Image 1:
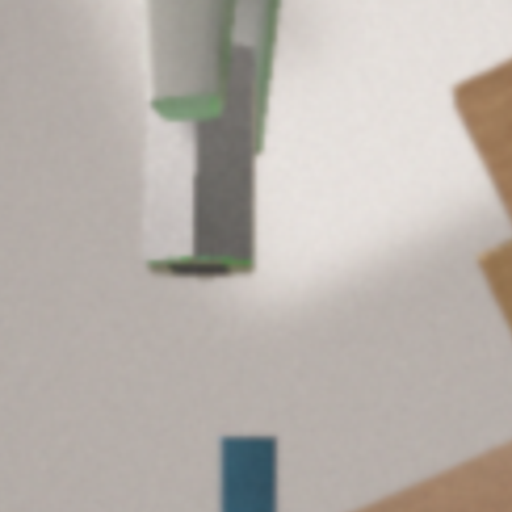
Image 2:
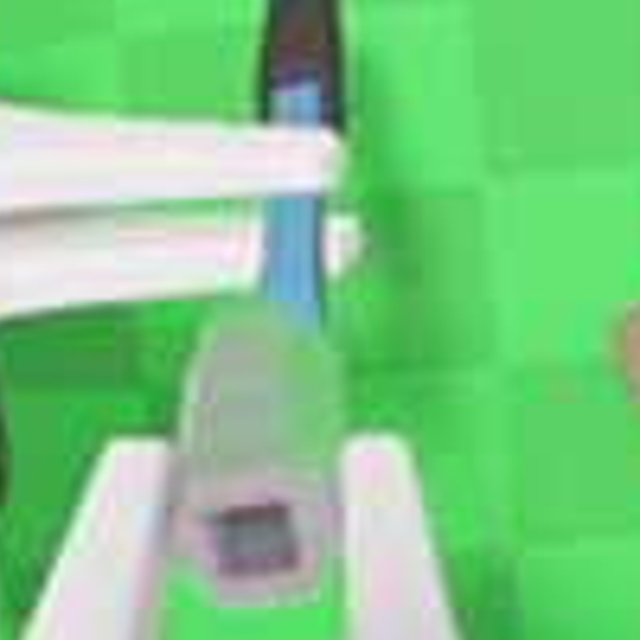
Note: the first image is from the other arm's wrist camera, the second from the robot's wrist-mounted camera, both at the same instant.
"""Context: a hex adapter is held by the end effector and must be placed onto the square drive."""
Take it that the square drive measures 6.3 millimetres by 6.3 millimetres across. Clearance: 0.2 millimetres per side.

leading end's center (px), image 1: (200, 269)
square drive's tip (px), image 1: (248, 435)
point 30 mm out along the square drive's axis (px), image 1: (249, 184)
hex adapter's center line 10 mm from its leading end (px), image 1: (201, 187)
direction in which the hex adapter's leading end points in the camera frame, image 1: [0.00, 1.00, -0.09]
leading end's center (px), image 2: (264, 368)
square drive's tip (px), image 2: (290, 320)
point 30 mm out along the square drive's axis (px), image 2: (283, 481)
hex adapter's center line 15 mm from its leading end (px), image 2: (257, 458)
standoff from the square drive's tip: 0.0195 m
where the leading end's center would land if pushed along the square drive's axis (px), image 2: (271, 273)
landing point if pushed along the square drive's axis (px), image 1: (199, 435)

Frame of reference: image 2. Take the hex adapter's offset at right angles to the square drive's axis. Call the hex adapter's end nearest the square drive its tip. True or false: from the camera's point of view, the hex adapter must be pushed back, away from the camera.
True

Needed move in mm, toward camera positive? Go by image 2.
-5.3 mm

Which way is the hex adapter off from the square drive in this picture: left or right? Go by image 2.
left

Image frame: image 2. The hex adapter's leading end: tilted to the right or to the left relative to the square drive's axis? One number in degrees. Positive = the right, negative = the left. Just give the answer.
0
